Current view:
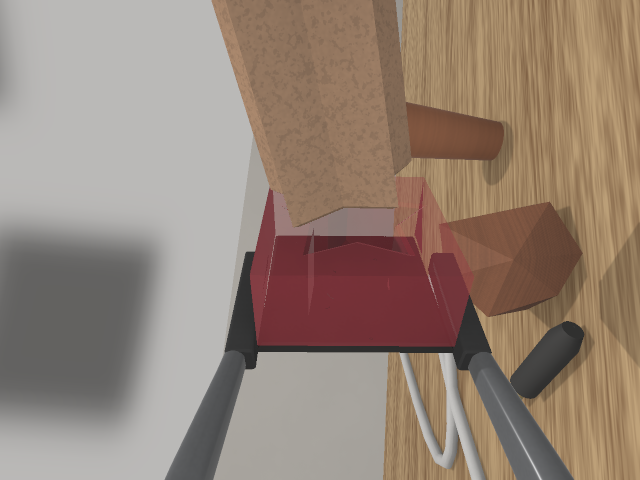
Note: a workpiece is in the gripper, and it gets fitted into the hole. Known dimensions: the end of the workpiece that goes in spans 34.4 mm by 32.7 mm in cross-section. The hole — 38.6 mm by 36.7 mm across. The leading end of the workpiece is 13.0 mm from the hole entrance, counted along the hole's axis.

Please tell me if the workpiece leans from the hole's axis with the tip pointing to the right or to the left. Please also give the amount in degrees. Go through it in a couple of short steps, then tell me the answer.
Tip at (341, 189)
30 mm back along its center line: (312, 50)
If it were straight, that would be at (348, 46)
The difference has a component of 35.3 px to the left
At about 5.27 px/mm, that's 35.3 / 5.27 = 6.7 mm
Its rear end leans asin(6.7 / 30) = 13° that way, so its tip points to the right
So: 13 degrees right
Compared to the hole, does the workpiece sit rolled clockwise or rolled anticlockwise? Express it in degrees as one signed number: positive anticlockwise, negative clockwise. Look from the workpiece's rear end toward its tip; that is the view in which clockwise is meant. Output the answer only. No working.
1
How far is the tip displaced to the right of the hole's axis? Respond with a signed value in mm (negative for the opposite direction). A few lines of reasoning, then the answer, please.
Tip at (341, 189), hole at (353, 216)
Gap along the axis ≈ 13.0 mm
Pushed straight in, it lands at (339, 236)
Its miss has a component of 12.9 px to the left
Scale that way ≈ 3.89 px/mm
Offset = 12.9 / 3.89 = 3.3 mm
So: -3.3
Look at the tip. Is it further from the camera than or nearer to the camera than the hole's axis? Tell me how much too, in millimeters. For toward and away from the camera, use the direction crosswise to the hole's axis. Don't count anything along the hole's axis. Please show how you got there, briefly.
Tip at (341, 189), hole at (353, 216)
Gap along the axis ≈ 13.0 mm
Pushed straight in, it lands at (339, 236)
Its miss has a component of 21.1 px nearer to the camera
Scale that way ≈ 2.04 px/mm
Offset = 21.1 / 2.04 = 10.3 mm
So: 10.3 mm nearer
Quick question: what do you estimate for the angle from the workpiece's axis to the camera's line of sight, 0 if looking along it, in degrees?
64
